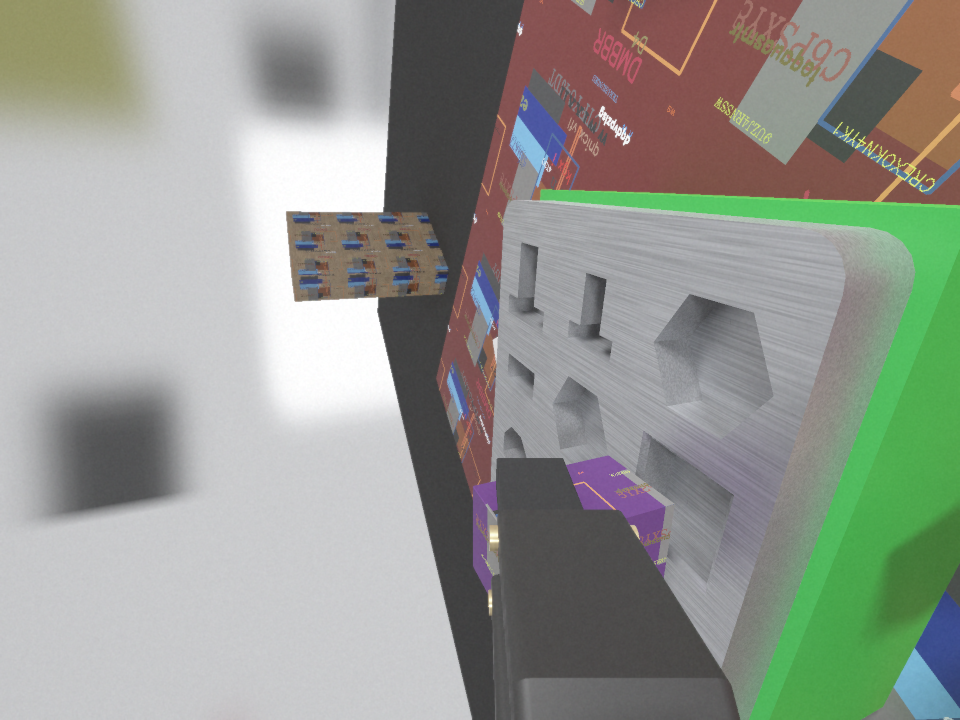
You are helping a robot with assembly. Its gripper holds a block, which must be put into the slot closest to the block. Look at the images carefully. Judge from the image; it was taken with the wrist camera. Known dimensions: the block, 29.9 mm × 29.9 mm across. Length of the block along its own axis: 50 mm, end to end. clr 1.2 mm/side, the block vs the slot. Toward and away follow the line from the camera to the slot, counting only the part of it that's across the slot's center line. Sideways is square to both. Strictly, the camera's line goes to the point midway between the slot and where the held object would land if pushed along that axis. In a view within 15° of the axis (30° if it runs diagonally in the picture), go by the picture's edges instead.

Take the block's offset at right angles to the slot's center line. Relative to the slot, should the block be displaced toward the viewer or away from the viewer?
Toward the viewer
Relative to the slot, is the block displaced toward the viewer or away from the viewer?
Away from the viewer
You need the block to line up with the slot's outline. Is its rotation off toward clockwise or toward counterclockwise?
It's off toward counterclockwise.
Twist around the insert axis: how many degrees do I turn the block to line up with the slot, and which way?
4°, clockwise
